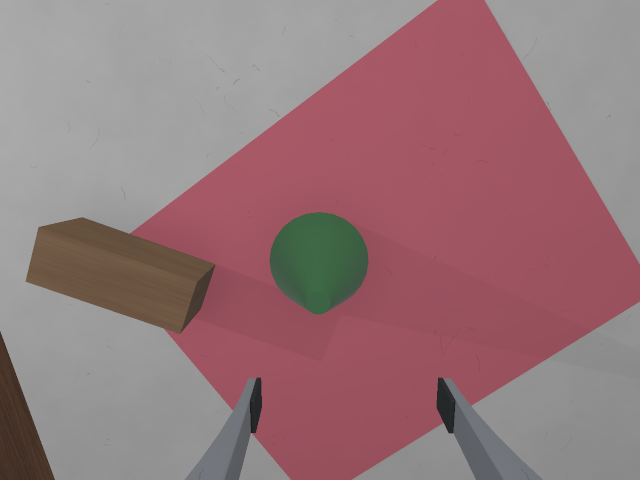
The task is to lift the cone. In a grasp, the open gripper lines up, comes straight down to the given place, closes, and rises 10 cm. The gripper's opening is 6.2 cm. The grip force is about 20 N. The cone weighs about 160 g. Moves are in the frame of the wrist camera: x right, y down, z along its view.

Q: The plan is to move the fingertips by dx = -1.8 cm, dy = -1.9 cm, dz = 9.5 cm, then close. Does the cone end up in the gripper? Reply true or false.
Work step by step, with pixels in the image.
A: Open fingertips: [255, 299] and [360, 299]
Their height above the table: 7.6 cm
Way in: clear.
The fingers overlap it by 1.9 cm from their tips.
Width at the pads: 2.5 cm
Once gripped, the pads press on it about 20° from head-on.
Weight: about 160 g
Center of mass: [318, 270], 0.5 cm horizontally from the middle of where it's gripped
The pads can hold that.
Answer: true
